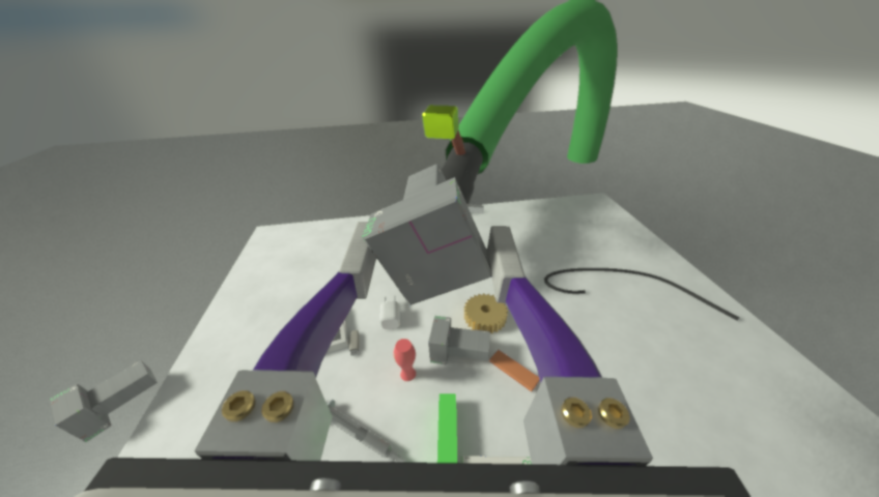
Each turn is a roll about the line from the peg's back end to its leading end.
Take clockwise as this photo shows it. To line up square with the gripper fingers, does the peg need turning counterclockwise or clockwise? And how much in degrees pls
clockwise, 27°

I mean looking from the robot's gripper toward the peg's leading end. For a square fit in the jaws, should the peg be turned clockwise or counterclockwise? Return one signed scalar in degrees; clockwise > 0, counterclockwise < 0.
27

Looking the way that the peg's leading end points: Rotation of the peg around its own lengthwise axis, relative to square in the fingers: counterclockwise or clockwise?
counterclockwise
